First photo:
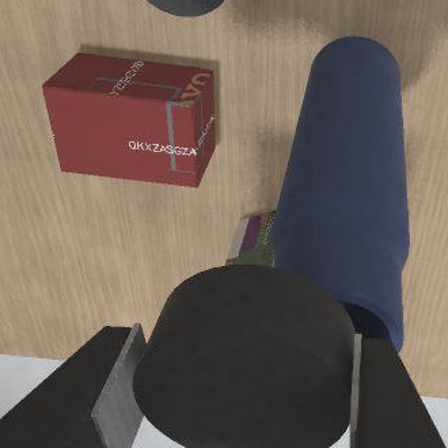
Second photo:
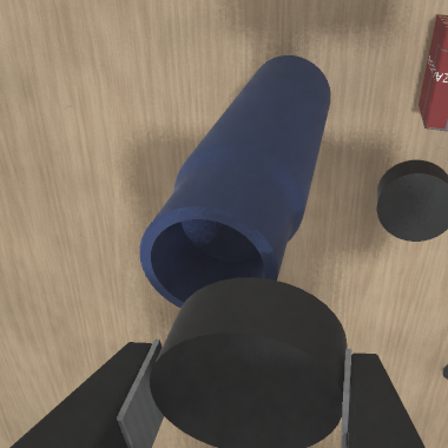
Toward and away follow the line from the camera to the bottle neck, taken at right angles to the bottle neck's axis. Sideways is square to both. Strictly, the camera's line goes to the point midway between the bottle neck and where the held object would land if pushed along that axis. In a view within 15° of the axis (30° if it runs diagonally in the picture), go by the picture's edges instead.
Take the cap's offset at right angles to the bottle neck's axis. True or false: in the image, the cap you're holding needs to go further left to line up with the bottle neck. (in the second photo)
True
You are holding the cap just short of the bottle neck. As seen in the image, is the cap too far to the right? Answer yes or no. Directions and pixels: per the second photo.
Yes
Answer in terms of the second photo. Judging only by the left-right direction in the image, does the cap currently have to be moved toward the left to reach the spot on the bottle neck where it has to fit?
Yes
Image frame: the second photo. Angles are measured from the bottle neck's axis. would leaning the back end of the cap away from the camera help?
no
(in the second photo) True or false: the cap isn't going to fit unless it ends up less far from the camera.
True
